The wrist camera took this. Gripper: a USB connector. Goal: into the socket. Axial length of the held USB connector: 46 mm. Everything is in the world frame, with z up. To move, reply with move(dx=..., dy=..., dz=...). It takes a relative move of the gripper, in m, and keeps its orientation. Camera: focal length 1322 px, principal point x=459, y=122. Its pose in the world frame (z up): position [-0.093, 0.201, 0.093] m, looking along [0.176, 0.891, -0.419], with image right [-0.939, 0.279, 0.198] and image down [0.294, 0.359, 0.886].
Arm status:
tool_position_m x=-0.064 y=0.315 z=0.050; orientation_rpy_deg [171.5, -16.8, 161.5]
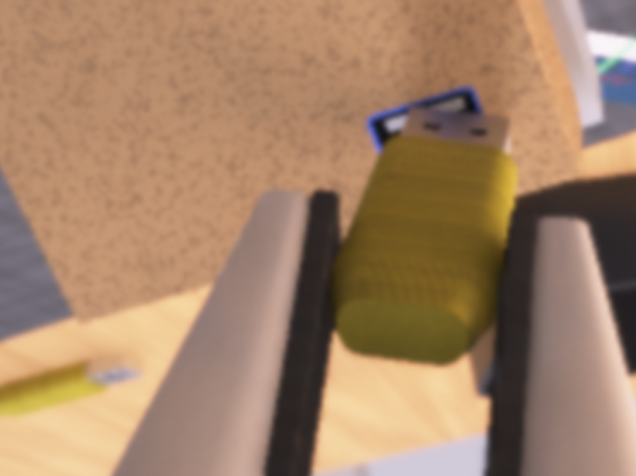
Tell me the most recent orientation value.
[171.5, -16.8, 161.5]
